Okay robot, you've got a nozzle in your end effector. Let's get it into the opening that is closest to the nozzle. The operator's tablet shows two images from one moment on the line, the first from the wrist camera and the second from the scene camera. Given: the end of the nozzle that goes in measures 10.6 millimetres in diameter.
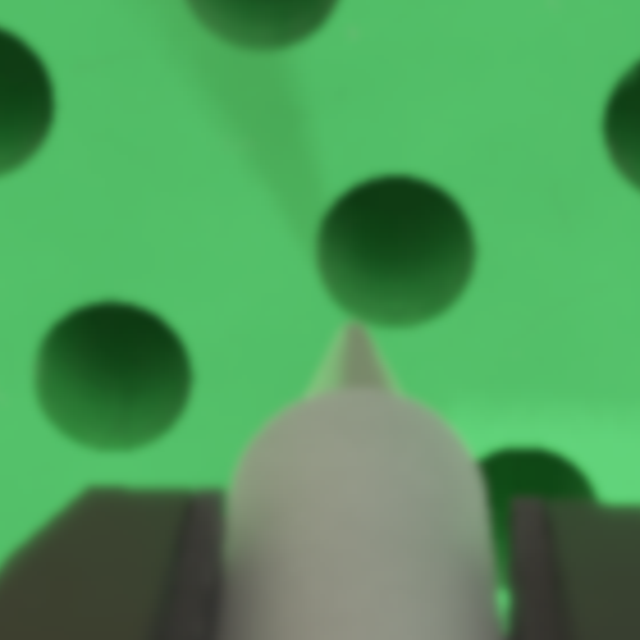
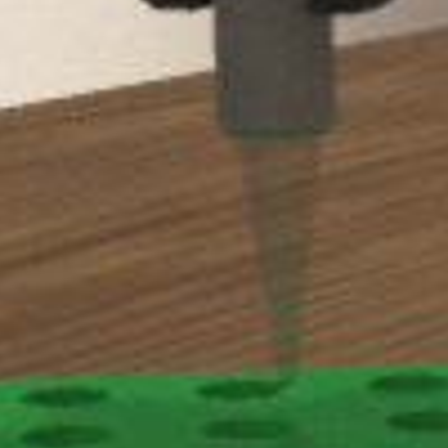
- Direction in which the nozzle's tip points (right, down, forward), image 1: [-0.03, -0.23, 0.97]
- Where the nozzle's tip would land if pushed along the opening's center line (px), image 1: (353, 316)
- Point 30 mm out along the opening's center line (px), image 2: (244, 171)
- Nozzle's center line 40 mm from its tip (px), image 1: (358, 578)
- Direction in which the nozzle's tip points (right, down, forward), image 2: [0.04, 1.00, 0.00]

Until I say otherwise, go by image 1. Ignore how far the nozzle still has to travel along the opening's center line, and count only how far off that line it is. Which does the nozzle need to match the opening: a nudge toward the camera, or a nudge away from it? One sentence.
It needs a nudge toward the camera.

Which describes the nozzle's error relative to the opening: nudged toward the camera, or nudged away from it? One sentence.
It's nudged away from the camera.
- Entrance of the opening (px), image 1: (395, 252)

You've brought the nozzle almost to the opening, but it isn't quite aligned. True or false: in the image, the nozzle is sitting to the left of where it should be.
True

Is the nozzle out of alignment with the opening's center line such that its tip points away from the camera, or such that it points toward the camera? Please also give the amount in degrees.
Toward, 0.1 deg
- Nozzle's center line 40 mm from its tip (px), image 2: (274, 42)
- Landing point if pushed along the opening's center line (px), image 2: (287, 421)
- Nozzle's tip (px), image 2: (286, 382)
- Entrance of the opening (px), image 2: (250, 428)

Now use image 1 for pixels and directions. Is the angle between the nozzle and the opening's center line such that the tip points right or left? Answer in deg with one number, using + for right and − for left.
-0.9
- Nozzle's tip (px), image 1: (353, 337)

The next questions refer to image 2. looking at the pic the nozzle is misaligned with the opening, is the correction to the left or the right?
to the left

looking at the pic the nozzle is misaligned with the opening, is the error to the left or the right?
to the right

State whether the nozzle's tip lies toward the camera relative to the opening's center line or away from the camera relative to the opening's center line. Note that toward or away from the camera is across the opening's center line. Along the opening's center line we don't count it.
Away

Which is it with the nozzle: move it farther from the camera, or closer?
Move it closer to the camera, 3 mm.
